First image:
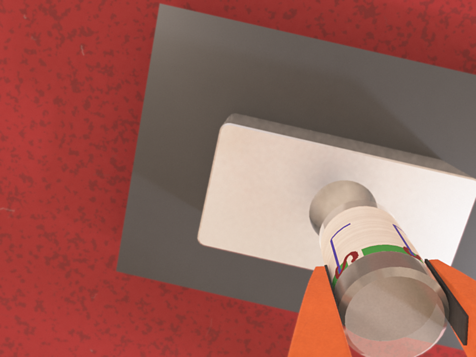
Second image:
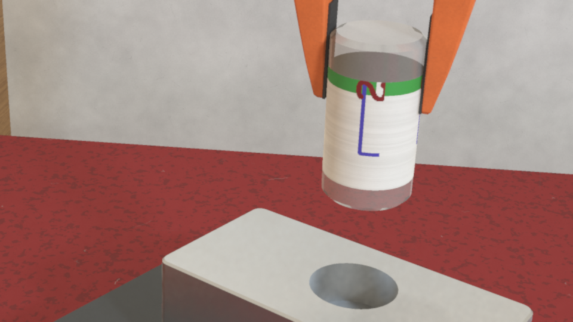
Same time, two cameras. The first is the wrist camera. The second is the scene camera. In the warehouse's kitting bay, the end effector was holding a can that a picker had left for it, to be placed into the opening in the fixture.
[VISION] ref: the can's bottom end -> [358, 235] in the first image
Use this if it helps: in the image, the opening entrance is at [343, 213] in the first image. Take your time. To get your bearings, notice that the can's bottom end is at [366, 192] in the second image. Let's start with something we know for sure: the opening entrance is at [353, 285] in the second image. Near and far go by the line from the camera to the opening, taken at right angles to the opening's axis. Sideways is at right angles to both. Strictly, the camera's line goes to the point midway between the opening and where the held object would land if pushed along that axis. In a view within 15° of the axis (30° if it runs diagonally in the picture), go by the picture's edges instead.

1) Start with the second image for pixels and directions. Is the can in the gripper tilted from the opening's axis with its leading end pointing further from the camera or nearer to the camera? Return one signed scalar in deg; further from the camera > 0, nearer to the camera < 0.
3
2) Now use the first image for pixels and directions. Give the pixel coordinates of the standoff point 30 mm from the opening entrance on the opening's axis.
[353, 234]
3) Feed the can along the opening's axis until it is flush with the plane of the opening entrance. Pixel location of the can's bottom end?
[343, 207]
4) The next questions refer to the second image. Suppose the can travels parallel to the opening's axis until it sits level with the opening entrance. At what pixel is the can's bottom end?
[356, 281]
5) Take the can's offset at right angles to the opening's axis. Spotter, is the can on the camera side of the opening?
No
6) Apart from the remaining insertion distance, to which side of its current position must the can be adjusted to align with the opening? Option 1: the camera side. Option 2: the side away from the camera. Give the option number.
1
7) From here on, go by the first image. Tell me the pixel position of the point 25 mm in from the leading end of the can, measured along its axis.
[369, 262]
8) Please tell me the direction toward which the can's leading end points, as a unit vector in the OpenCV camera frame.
[0.06, -0.30, 0.95]
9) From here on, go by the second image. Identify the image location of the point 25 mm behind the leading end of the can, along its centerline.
[371, 130]
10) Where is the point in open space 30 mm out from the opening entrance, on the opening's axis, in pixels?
[361, 215]
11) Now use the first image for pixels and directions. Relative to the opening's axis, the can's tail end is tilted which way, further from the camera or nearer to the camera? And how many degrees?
3° further
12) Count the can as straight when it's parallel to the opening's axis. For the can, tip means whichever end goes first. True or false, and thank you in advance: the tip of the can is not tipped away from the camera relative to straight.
True
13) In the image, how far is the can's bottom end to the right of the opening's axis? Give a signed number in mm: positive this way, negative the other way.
1.5
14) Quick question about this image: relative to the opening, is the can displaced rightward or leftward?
It's displaced rightward.
